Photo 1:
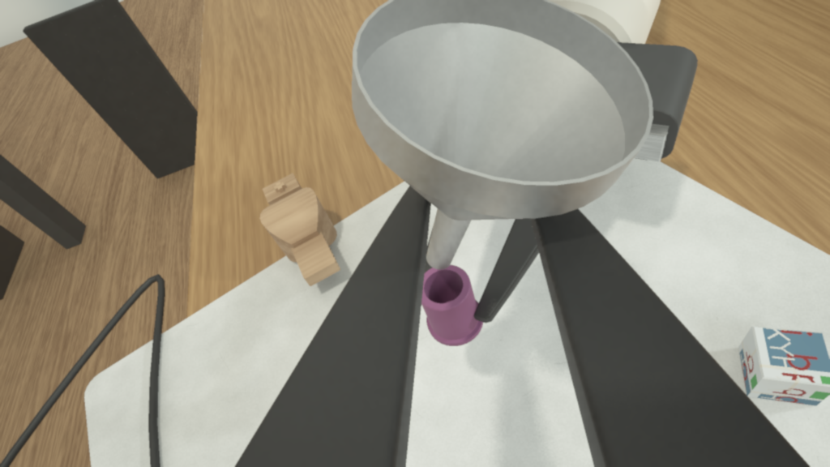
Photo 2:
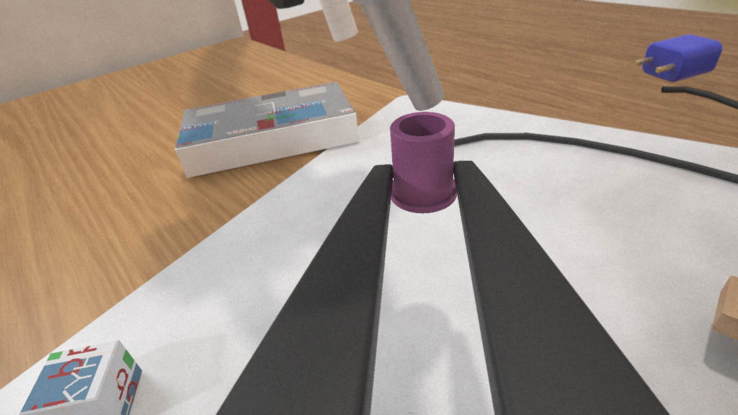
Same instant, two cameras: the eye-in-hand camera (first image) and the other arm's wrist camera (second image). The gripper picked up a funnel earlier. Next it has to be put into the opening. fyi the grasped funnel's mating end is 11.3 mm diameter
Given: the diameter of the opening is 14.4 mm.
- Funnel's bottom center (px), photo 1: (439, 258)
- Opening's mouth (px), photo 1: (443, 286)
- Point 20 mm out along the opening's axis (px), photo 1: (432, 253)
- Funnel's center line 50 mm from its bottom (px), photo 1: (472, 162)
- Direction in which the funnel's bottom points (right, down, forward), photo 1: [-0.13, 0.55, 0.82]
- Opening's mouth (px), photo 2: (422, 125)
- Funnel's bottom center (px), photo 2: (429, 100)
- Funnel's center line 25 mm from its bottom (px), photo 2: (391, 16)
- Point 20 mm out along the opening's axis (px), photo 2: (420, 58)
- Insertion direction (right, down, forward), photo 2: [0.09, 0.79, 0.60]
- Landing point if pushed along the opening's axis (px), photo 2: (429, 132)
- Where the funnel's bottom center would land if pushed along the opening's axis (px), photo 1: (444, 273)

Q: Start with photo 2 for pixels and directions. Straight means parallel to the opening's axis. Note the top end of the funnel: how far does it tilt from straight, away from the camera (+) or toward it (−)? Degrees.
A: -5.4°

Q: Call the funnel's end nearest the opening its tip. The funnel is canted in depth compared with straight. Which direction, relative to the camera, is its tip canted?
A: Away from the camera

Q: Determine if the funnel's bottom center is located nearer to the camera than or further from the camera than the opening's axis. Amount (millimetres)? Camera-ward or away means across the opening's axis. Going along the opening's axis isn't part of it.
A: Nearer, 4.9 mm

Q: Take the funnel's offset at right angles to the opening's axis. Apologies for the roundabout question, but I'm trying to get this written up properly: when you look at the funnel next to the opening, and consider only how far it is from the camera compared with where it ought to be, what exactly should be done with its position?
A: Move it farther from the camera

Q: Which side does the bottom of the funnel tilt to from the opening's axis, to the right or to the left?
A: Right

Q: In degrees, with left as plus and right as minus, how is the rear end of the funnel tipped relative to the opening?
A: +21.3°

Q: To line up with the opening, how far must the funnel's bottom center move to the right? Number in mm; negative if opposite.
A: -2.2

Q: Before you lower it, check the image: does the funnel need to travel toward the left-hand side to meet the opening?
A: Yes
